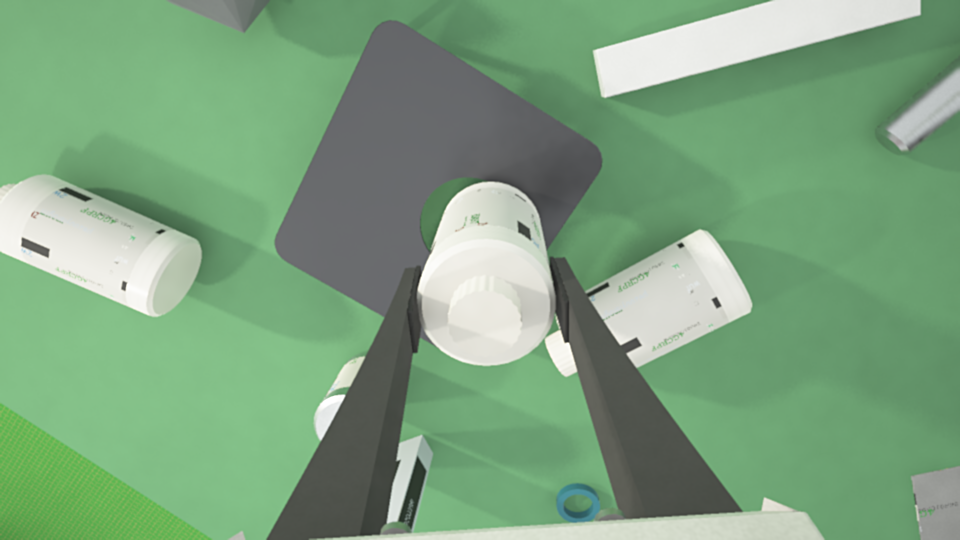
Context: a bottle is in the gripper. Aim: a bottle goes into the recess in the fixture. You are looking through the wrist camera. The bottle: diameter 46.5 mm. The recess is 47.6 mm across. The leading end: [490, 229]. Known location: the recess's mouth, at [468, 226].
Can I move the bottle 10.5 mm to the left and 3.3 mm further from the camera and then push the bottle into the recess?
No. Tilt the bottle's back end 3° to the left, pivoting on its leading end. Then make that move, and slide it straight in.
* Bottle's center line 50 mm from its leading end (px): [488, 268]
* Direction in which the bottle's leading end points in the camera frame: [0.04, -0.37, 0.93]
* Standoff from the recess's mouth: 5.0 mm
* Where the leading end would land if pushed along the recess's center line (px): [491, 227]
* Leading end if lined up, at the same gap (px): [467, 229]
